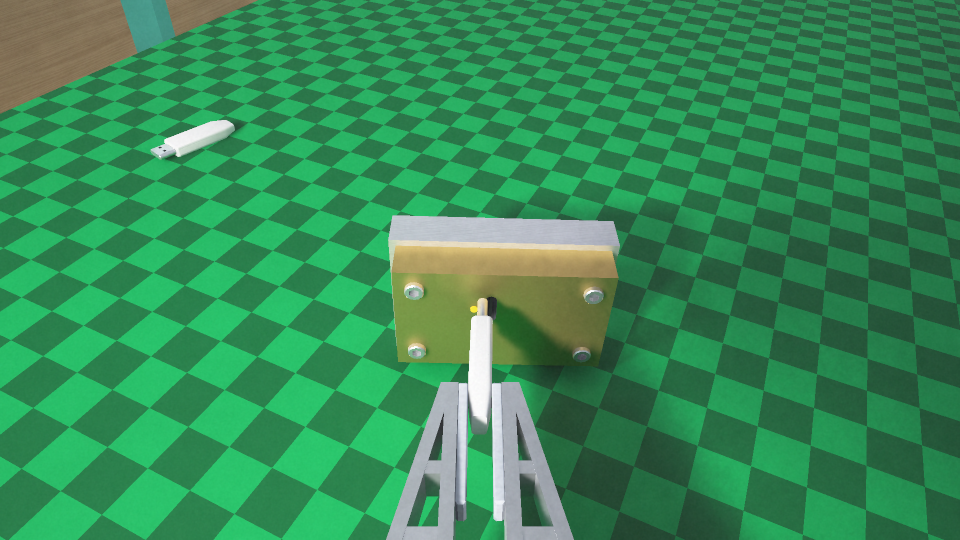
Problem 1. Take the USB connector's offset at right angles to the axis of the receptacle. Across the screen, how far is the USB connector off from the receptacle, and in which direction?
2.1 mm to the left
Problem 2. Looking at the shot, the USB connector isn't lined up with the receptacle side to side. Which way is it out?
Left
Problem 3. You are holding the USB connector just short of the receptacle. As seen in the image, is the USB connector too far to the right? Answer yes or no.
No
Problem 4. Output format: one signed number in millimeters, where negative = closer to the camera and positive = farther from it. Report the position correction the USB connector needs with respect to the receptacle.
2.9
